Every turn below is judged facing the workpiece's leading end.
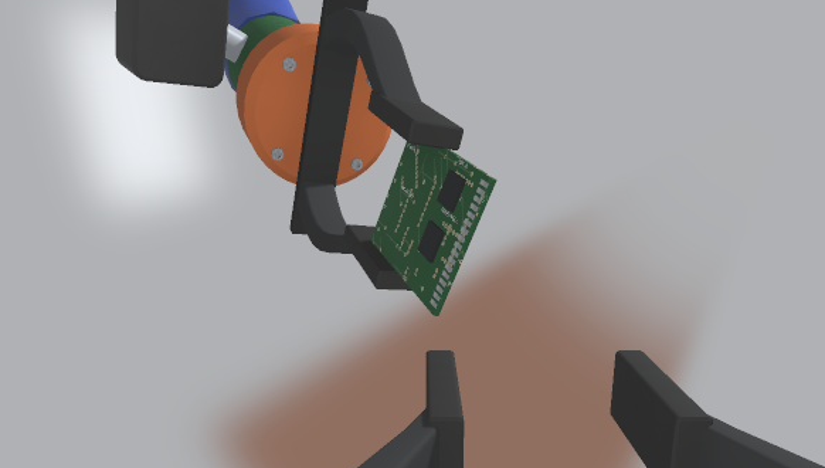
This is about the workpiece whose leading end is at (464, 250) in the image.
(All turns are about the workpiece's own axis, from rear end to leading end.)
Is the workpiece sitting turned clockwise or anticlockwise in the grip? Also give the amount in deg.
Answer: clockwise, 9.4 deg

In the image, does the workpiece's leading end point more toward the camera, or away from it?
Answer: toward
